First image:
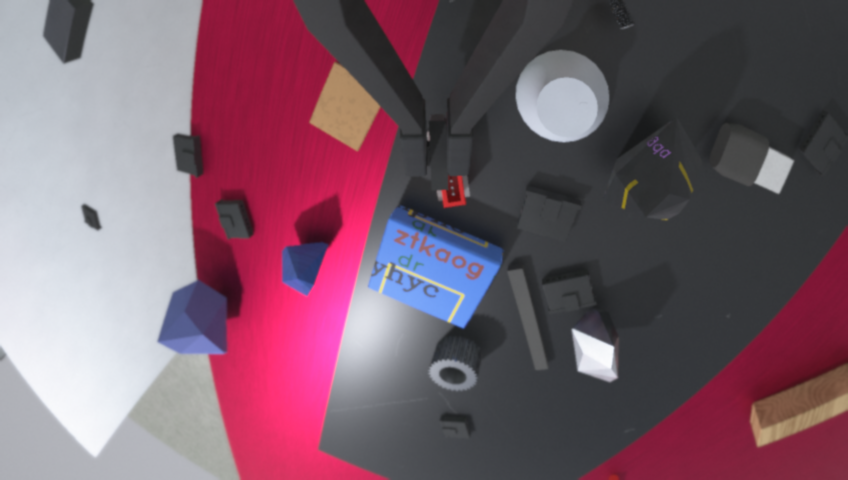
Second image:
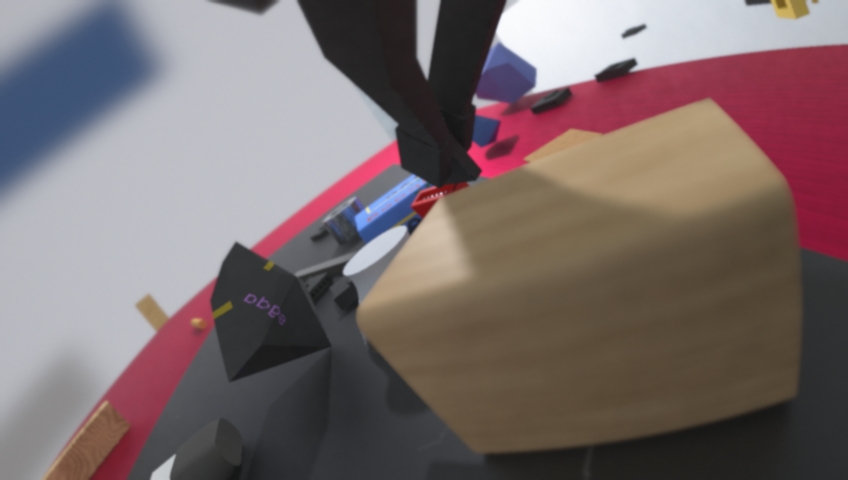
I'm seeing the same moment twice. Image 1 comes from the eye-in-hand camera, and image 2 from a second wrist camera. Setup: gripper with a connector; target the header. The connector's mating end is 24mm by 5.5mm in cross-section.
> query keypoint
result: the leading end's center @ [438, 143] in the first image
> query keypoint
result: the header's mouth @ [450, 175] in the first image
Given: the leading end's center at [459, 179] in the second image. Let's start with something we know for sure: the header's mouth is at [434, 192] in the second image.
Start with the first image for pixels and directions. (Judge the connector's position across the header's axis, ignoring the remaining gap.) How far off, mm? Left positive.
3.6 mm

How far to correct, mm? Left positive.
-3.6 mm

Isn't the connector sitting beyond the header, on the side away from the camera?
No

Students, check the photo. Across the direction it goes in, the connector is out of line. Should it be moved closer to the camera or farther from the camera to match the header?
Farther

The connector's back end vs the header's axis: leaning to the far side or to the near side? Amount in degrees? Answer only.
near side, 2°

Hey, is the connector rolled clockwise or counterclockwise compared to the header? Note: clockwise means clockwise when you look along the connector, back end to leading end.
clockwise
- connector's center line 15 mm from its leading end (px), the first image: [438, 153]
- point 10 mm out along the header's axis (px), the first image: [451, 184]
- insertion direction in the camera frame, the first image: [-0.01, -0.51, 0.86]
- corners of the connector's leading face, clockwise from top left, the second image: [444, 176], [483, 170], [476, 181], [437, 186]
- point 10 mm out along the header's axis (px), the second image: [417, 176]
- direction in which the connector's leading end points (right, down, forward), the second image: [0.64, 0.61, 0.46]
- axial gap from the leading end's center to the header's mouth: 0.7 mm
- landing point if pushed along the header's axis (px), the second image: [460, 180]
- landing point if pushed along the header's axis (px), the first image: [438, 143]
